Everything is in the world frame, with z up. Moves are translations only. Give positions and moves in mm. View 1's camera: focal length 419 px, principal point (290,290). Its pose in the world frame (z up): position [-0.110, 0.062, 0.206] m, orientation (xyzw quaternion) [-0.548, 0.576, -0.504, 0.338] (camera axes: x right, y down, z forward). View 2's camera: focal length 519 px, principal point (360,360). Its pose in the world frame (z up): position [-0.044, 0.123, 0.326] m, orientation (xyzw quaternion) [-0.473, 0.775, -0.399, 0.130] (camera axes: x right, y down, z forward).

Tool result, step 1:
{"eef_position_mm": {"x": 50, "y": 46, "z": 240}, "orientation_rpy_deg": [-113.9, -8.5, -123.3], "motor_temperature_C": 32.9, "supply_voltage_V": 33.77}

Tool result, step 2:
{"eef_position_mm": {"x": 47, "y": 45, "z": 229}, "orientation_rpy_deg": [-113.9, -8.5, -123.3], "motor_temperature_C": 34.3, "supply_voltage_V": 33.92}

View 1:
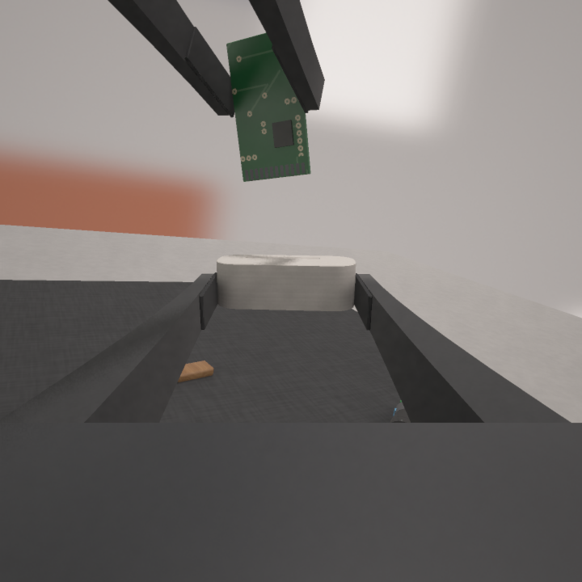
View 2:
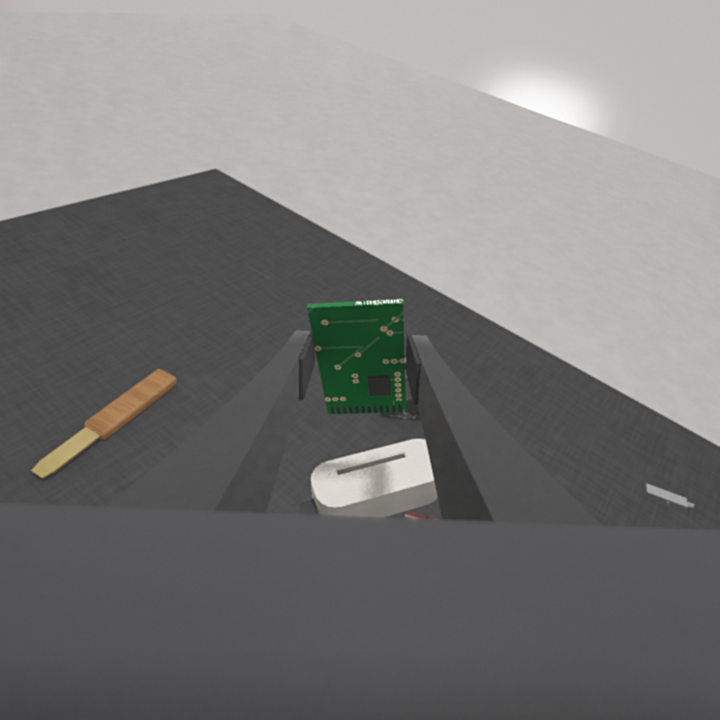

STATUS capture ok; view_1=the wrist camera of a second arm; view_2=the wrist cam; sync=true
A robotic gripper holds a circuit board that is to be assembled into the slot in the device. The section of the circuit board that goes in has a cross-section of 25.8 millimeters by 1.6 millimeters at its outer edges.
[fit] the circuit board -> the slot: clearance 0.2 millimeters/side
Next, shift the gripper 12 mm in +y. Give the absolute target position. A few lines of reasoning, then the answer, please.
Now at {"x": 47, "y": 45, "z": 229}
Move by {"x": 0, "y": 12, "z": 0}
x: 47 + 0 = 47
y: 45 + 12 = 57
z: 229 + 0 = 229
Final answer: {"x": 47, "y": 57, "z": 229}
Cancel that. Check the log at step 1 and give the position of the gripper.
{"x": 50, "y": 46, "z": 240}
